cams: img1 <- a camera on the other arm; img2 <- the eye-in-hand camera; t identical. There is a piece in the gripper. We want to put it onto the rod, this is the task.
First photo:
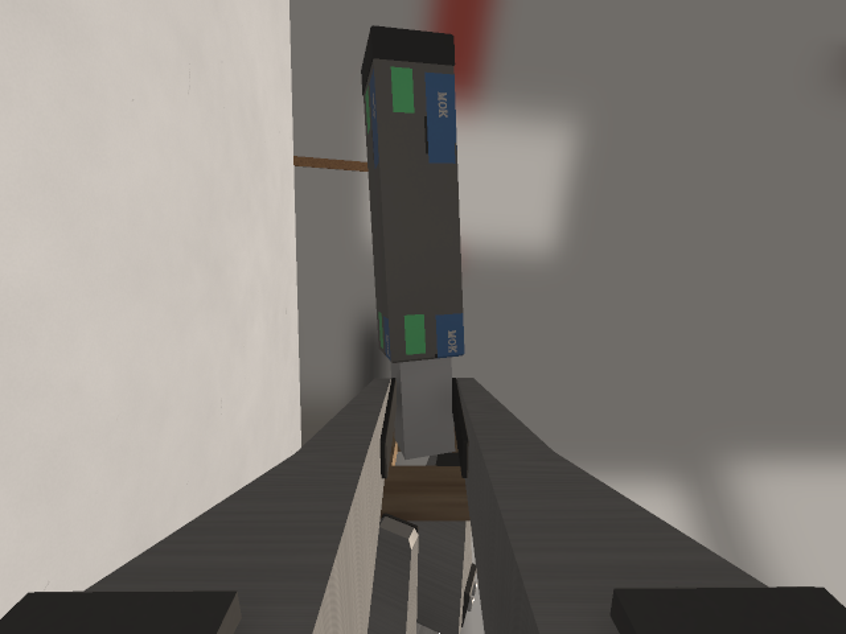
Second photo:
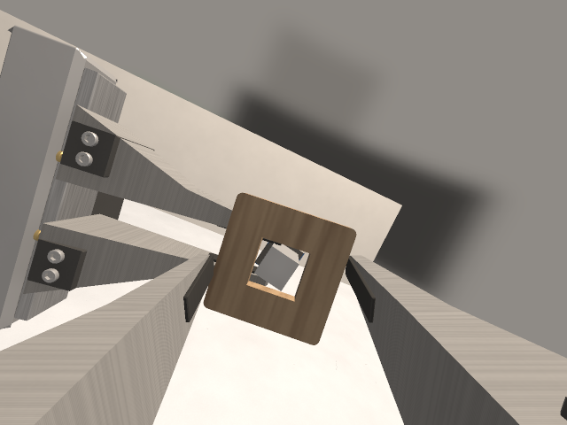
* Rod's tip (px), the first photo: (423, 445)
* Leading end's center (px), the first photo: (430, 448)
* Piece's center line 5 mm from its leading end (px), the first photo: (430, 465)
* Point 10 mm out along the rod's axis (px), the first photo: (425, 477)
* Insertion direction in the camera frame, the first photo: [-0.05, -0.99, -0.11]
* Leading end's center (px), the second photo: (279, 265)
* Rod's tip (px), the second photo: (276, 268)
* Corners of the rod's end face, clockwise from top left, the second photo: (272, 246), (299, 264), (281, 291), (254, 273)
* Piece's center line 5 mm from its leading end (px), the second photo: (278, 269)
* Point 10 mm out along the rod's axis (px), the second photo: (275, 274)
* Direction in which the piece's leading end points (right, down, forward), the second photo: [0.05, -0.05, 1.00]
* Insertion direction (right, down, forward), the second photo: [0.03, -0.01, 1.00]
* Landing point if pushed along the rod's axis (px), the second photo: (279, 265)
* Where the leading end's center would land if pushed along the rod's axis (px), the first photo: (430, 443)
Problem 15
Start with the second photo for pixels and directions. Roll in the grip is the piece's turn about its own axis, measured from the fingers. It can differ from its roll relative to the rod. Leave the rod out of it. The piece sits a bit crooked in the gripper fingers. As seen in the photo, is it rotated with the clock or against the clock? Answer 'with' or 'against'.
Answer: with
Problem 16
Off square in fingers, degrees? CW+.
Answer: +18°
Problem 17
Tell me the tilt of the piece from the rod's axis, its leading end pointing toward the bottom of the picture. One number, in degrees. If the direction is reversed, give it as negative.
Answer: -3
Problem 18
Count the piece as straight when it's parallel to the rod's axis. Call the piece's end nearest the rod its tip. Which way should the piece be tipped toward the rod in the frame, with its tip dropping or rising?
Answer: dropping
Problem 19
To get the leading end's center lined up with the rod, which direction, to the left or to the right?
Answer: Left
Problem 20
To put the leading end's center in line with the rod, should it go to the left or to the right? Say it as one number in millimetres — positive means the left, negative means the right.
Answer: +1
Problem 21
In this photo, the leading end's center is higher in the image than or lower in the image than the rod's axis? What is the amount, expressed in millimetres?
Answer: Higher, 2 mm
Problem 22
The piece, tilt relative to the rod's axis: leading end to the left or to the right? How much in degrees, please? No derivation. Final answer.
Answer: Right, 1°
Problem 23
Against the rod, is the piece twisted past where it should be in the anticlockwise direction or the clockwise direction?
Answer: anticlockwise
